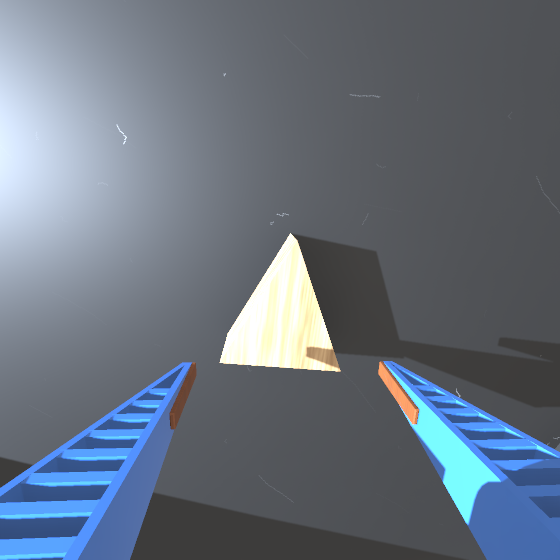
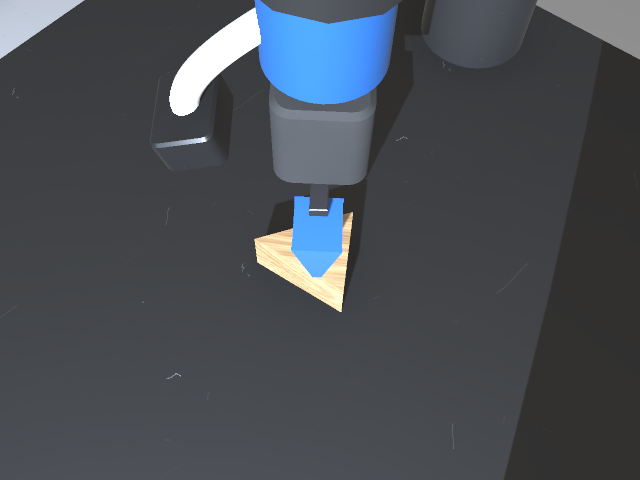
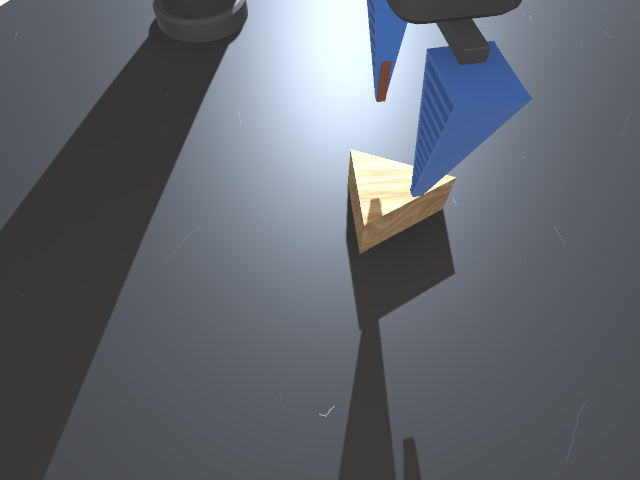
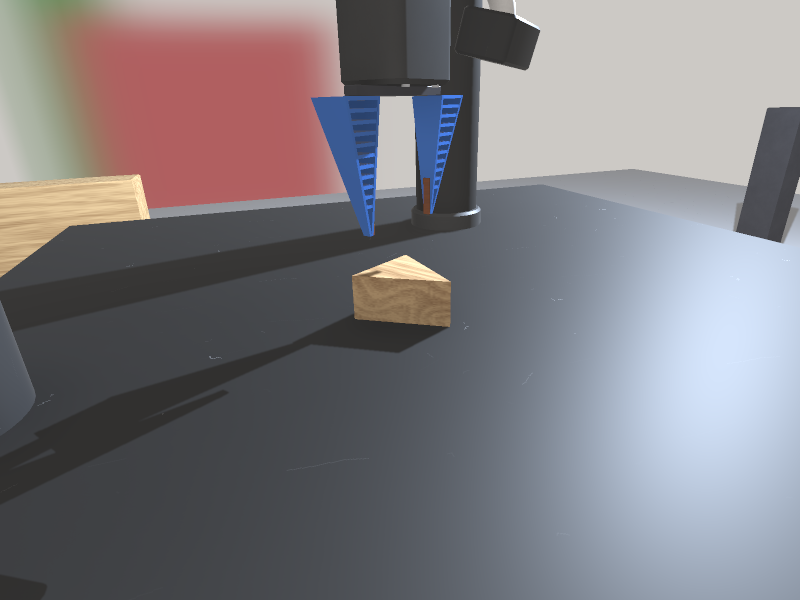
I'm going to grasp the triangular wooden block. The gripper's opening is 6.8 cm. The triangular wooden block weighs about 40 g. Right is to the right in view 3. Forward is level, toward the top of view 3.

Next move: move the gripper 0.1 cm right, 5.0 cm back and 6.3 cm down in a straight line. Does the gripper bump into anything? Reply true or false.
true
